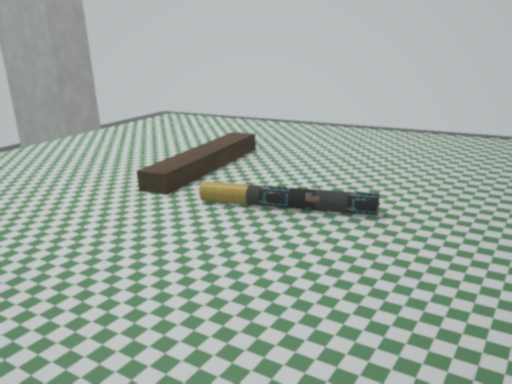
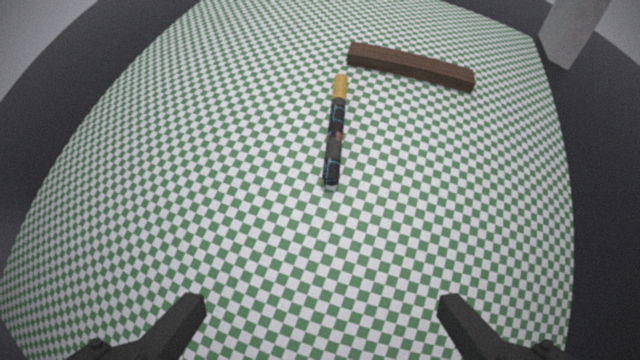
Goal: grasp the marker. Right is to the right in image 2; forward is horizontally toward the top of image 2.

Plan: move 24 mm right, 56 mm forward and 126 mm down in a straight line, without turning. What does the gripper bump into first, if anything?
The table
